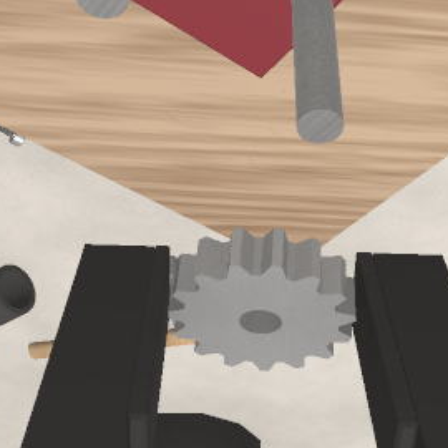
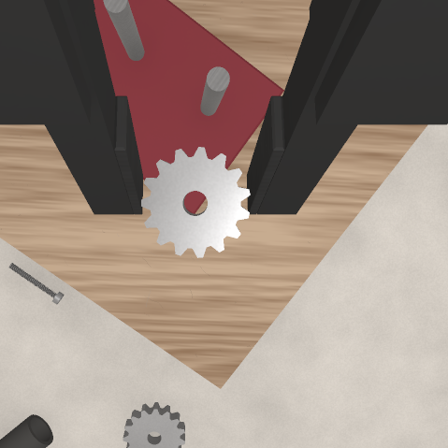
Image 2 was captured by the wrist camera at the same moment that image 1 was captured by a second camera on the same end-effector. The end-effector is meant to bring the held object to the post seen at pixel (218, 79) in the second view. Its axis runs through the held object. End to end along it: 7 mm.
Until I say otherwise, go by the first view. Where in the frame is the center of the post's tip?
(320,126)

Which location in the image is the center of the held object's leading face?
(262,285)

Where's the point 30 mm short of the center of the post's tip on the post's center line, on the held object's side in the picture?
(332,308)

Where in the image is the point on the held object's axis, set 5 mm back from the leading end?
(261,310)

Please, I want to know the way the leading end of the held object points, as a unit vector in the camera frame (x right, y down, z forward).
[0.08, -0.76, 0.64]

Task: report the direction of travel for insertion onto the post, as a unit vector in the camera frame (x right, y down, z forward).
[0.03, -0.76, 0.65]

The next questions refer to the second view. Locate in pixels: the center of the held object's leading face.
(196,202)

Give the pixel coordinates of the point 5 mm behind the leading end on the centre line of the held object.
(195,203)

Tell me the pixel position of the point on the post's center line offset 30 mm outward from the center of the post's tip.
(227,53)

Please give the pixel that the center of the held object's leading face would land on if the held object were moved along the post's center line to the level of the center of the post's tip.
(195,201)

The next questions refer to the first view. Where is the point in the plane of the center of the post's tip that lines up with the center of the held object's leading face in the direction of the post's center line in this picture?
(262,272)

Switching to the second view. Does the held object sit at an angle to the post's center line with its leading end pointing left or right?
Right

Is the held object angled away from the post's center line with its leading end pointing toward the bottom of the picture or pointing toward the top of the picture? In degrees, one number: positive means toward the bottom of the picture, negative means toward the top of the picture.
-0.1

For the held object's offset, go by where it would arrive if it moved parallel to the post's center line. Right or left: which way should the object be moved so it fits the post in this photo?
right

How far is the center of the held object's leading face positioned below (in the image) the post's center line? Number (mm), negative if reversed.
34

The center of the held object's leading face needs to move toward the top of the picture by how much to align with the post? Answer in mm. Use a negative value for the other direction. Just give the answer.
34

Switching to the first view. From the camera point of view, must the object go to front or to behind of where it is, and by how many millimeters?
To front, 33 mm

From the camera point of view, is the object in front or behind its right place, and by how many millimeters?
Behind, 33 mm
